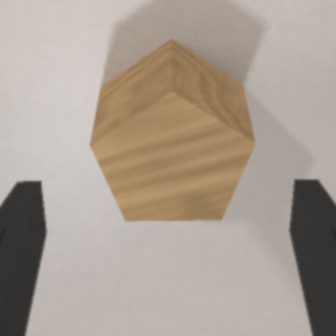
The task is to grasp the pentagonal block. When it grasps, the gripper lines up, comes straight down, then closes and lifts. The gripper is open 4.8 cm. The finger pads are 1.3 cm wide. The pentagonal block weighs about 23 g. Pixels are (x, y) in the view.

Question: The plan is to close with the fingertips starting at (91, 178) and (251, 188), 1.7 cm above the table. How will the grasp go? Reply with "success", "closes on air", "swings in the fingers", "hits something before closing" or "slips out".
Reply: success
